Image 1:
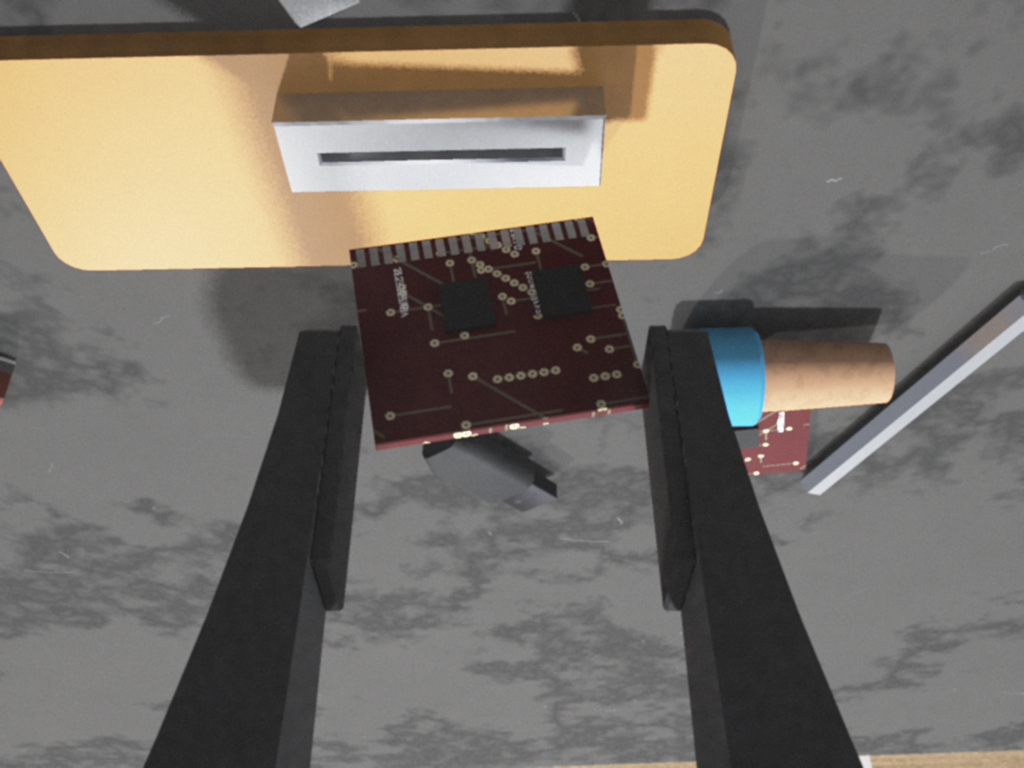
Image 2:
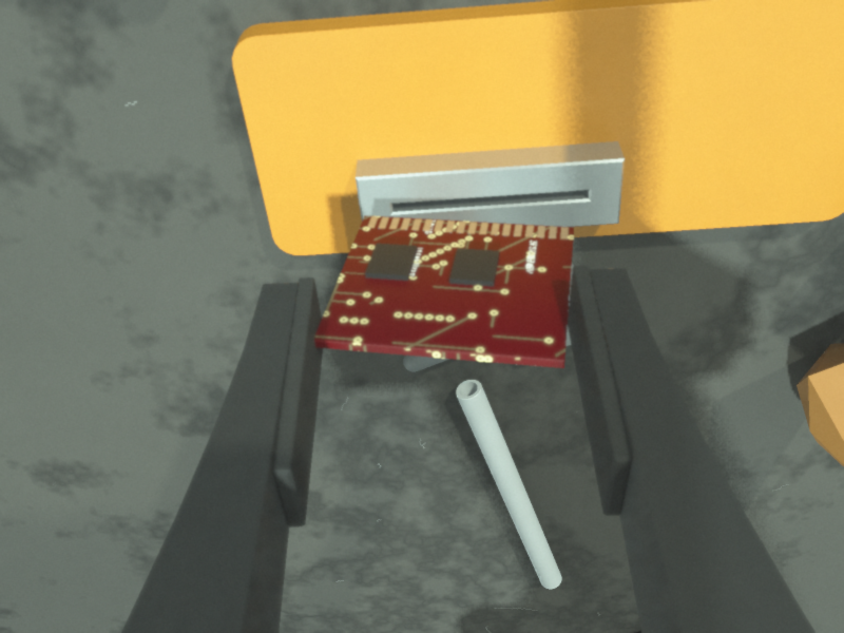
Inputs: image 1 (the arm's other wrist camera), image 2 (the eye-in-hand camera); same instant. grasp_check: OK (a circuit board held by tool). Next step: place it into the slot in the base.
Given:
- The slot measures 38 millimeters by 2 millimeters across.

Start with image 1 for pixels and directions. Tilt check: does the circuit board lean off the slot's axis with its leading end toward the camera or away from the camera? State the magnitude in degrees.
0°
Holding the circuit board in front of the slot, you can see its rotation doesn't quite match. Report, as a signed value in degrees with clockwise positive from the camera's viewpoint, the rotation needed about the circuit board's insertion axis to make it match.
-2 degrees
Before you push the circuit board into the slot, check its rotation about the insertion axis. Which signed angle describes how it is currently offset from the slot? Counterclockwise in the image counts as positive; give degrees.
-2°
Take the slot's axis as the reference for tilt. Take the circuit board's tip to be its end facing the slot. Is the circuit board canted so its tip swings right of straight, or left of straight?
Left
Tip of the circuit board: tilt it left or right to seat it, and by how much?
Right by 10°
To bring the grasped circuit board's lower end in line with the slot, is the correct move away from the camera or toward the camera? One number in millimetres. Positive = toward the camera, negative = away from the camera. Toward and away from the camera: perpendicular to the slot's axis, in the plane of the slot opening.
3.6
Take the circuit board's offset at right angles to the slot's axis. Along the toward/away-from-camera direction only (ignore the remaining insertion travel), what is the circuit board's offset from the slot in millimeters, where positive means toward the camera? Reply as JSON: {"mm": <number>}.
{"mm": -3.6}
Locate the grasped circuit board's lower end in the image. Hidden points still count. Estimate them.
(472, 235)
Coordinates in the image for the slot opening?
(441, 156)
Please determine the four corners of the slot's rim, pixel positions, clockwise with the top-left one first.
(319, 154), (563, 149), (562, 159), (321, 164)
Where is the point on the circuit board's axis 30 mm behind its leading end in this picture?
(508, 397)
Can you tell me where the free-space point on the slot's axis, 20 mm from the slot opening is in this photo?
(437, 253)
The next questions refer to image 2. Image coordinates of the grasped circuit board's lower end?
(467, 224)
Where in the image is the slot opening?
(490, 202)
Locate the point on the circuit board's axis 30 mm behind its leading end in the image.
(441, 333)
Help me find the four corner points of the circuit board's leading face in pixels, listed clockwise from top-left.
(365, 214), (574, 226), (573, 234), (365, 222)
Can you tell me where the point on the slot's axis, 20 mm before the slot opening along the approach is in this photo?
(497, 264)
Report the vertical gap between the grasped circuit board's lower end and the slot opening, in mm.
12.9 mm
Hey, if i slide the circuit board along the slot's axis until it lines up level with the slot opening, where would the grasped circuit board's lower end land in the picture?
(464, 186)
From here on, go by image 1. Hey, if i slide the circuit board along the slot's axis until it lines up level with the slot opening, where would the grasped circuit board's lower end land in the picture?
(473, 175)
